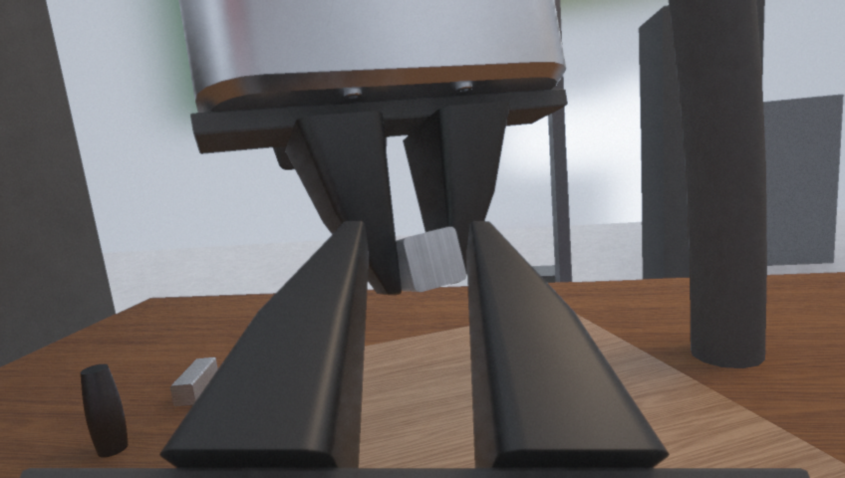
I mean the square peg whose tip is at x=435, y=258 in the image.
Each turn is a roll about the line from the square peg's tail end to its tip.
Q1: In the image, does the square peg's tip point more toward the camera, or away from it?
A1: Toward

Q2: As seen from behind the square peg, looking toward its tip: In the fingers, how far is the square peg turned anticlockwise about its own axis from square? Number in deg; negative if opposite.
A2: -4
